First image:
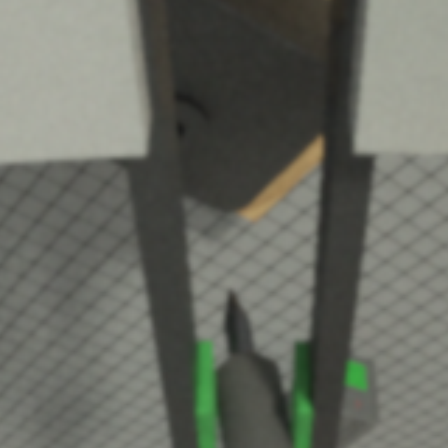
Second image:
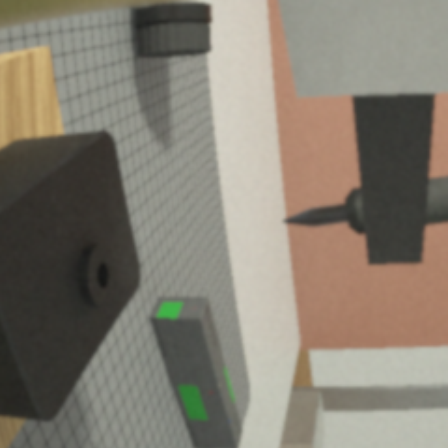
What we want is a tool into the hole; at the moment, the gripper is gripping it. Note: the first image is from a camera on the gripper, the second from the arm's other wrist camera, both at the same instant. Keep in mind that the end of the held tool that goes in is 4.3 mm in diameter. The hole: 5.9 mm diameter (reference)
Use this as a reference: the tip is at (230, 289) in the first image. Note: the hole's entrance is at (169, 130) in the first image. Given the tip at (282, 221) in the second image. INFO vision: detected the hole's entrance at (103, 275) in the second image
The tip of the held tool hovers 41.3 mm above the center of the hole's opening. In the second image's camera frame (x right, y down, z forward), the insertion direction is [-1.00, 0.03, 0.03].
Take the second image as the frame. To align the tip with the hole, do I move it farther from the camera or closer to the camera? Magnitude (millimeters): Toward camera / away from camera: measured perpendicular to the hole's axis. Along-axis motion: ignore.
closer, 4 mm
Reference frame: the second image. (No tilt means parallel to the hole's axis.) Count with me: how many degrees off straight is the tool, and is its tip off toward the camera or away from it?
6.1 degrees, toward the camera.
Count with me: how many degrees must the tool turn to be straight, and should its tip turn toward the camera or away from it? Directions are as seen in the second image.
6.1 degrees, away from the camera.
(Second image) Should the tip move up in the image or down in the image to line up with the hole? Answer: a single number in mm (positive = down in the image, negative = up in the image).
+11
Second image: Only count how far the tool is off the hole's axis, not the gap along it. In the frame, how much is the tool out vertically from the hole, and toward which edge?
11 mm, toward the top edge
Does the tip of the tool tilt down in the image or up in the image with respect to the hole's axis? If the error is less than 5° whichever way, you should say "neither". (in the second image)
down
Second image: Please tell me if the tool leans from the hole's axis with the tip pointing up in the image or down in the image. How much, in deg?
down, 6.2°
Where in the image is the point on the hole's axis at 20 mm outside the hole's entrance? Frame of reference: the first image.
(164, 203)
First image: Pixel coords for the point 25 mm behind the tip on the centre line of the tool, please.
(254, 425)
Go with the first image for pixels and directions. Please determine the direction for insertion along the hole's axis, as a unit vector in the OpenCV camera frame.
[0.01, -0.87, 0.50]
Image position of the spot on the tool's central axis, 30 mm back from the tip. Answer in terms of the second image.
(418, 203)
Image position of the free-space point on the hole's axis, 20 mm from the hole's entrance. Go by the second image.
(184, 274)
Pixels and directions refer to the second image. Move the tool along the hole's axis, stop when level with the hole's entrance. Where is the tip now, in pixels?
(109, 227)
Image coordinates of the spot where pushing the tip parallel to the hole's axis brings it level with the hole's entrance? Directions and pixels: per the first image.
(231, 123)
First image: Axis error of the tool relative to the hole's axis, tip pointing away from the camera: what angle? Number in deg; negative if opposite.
-1.8
